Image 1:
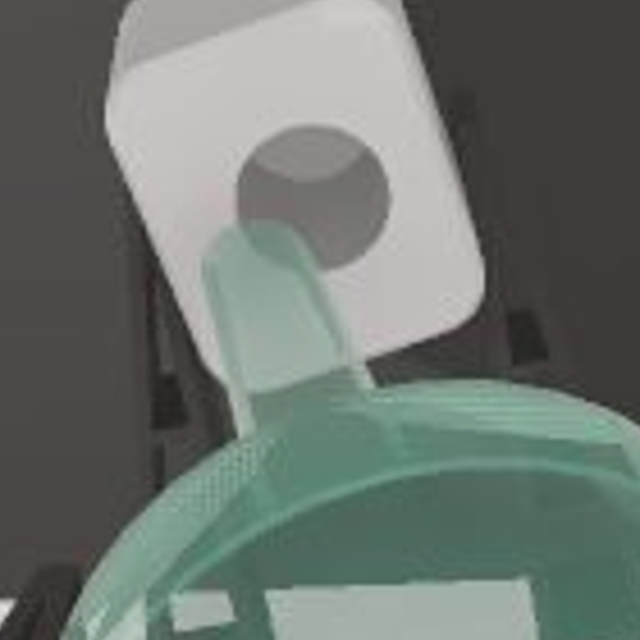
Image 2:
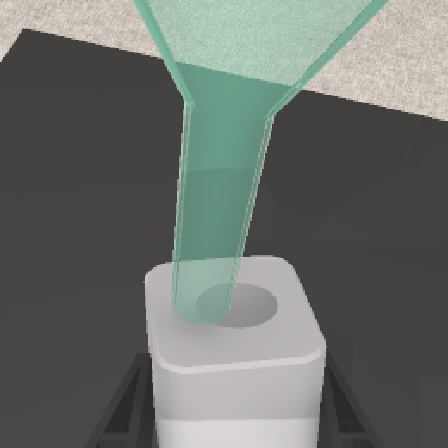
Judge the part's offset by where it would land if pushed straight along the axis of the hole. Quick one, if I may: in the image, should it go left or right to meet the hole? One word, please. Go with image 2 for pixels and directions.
right

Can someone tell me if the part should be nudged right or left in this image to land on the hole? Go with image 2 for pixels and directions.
It should be nudged right.

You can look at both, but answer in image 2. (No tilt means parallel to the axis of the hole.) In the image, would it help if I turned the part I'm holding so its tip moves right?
Yes

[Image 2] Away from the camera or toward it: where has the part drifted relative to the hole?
Toward it

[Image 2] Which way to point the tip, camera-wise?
Toward the camera.

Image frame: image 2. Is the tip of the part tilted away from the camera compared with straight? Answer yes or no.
yes

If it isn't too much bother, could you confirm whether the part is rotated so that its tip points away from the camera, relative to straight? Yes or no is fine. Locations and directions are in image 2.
Yes
